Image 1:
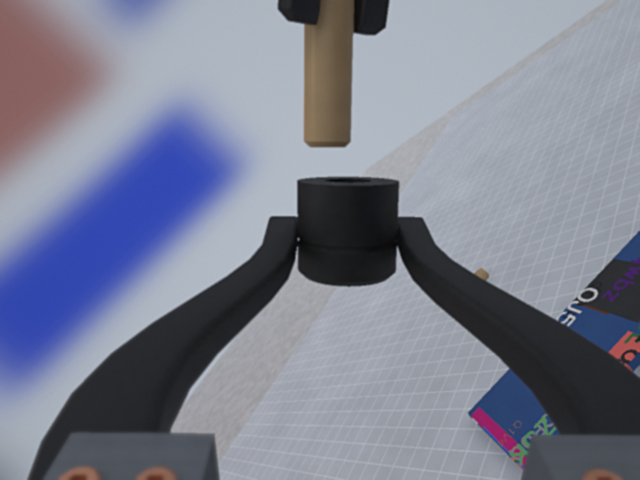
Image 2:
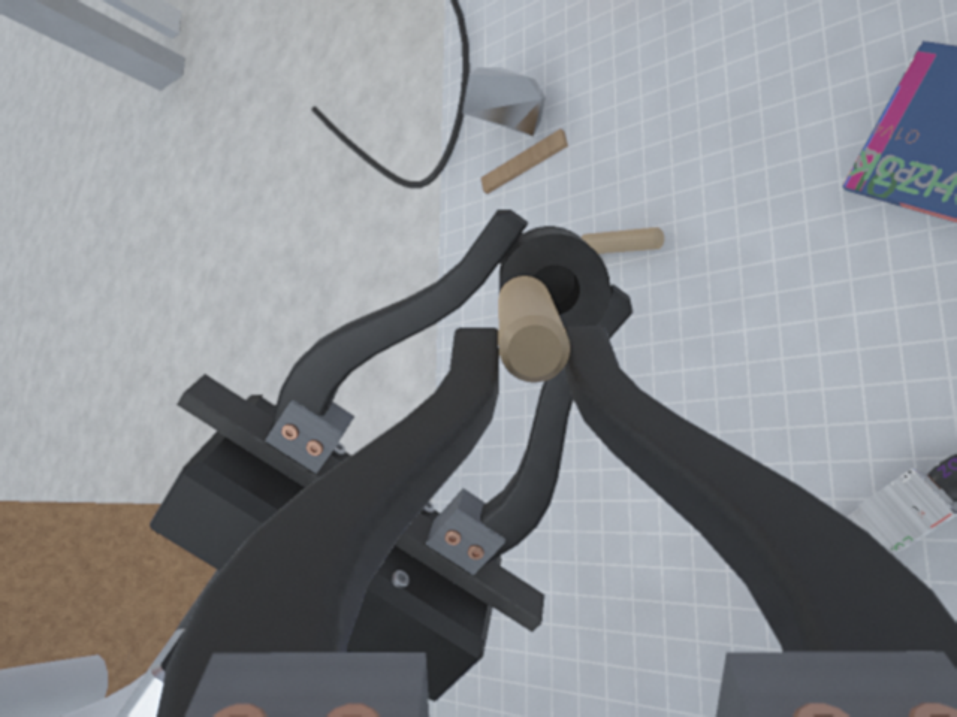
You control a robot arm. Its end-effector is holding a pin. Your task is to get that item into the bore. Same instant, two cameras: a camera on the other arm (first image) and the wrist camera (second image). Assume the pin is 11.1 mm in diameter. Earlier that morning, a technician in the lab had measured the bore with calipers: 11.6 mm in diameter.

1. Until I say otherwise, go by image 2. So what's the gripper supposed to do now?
Shift the pin 7.1 mm right and 1.0 mm up in the image. Then guide it straight in.
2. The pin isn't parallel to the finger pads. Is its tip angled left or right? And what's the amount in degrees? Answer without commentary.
0°
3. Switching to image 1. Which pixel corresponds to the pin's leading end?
(327, 147)
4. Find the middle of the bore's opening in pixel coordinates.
(347, 180)
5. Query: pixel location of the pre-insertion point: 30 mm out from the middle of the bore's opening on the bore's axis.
(349, 53)
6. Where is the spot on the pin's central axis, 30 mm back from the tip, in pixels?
(328, 10)
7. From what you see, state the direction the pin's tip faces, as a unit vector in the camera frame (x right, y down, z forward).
[-0.01, 0.98, 0.19]
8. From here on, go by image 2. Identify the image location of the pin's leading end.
(523, 301)
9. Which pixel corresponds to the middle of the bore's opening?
(554, 290)
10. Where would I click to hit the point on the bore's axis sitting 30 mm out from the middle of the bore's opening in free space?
(566, 317)
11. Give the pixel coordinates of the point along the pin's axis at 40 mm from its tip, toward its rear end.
(533, 345)
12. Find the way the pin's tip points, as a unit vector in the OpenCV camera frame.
[0.01, -0.25, 0.97]
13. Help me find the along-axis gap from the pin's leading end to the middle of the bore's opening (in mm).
8.2 mm
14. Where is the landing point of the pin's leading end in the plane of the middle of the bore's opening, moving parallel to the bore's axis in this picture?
(522, 294)
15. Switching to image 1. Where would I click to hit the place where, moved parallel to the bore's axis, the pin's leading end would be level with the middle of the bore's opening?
(327, 182)
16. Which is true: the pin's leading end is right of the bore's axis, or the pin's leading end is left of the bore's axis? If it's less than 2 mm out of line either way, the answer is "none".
left
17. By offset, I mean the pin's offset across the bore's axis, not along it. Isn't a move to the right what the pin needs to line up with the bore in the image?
Yes
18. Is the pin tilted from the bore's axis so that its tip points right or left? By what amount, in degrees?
0°
